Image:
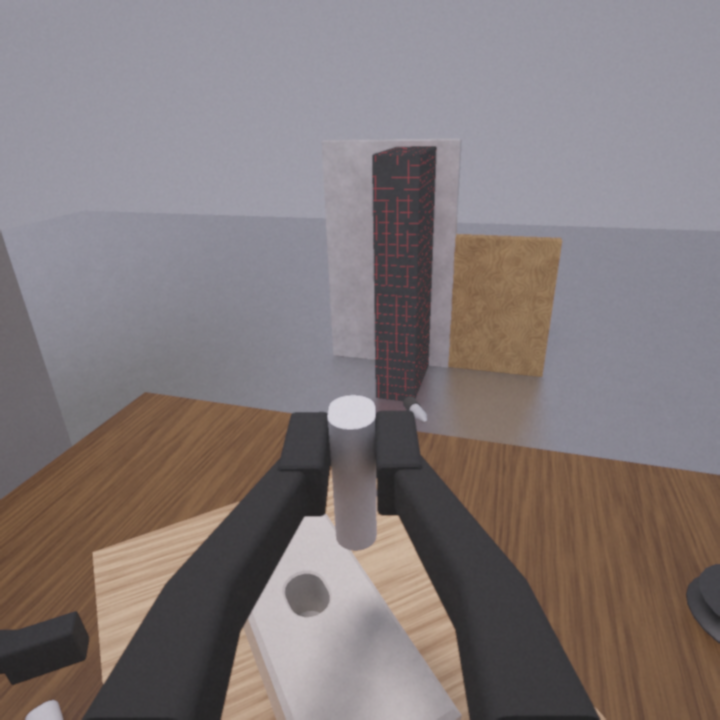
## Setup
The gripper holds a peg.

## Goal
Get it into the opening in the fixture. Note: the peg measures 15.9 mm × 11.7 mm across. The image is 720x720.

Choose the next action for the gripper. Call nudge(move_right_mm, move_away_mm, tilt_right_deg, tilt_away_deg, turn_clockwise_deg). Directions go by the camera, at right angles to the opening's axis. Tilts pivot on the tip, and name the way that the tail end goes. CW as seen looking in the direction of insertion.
nudge(-16.6, 10.3, 0, 0, -29)
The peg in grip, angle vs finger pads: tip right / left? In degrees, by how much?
0 degrees
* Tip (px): (356, 529)
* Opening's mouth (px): (306, 592)
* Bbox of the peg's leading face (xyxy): [335, 510, 376, 550]
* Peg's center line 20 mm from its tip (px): (354, 473)
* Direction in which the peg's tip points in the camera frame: [0.03, 0.90, 0.44]
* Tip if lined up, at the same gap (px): (298, 510)
